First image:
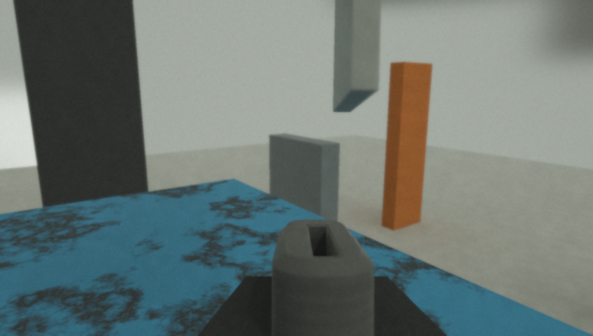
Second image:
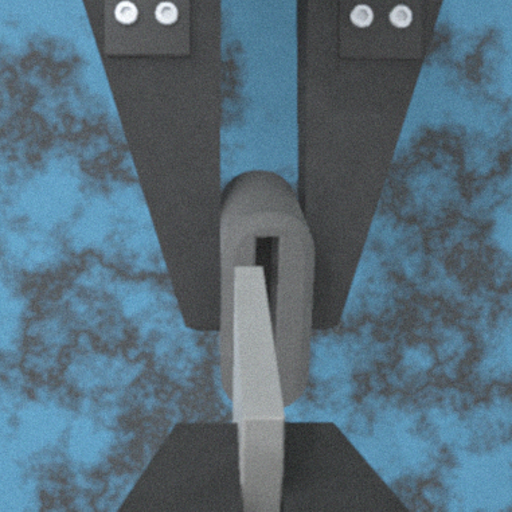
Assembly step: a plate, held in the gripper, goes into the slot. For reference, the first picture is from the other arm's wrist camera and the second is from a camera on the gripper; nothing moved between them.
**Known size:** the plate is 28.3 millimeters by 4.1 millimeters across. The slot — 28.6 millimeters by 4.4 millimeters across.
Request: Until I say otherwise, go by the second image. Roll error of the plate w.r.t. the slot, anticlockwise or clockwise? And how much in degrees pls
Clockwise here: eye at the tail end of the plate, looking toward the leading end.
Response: 0.0°
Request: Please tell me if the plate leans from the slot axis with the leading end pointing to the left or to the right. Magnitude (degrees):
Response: 0.9° right
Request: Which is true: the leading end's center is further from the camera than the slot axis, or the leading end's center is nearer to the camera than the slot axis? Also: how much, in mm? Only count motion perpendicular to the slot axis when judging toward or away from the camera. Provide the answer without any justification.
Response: 6.5 mm nearer
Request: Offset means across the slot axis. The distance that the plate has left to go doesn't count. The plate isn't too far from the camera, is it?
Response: No, it isn't.
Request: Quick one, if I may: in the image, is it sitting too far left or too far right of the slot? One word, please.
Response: left
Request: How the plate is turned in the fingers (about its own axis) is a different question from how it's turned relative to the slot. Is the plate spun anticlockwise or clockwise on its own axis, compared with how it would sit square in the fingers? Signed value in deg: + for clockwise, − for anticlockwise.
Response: 0.0
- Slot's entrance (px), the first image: [321, 237]
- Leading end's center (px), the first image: [351, 103]
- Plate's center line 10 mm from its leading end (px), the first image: [352, 49]
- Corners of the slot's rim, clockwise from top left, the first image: [308, 224], [326, 224], [340, 255], [313, 255]
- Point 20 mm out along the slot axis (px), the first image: [321, 138]
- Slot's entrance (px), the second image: [265, 307]
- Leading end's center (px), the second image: [246, 351]
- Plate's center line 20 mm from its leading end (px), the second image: [252, 432]
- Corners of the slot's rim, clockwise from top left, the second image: [256, 237], [279, 237], [275, 373], [253, 373]
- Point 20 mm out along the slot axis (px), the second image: [275, 363]
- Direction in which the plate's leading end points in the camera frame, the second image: [-0.03, -0.28, 0.96]
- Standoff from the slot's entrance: 26.1 mm
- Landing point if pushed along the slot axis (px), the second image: [239, 280]
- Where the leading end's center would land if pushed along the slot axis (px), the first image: [350, 243]
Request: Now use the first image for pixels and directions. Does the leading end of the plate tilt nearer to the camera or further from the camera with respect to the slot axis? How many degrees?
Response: 0.8° further
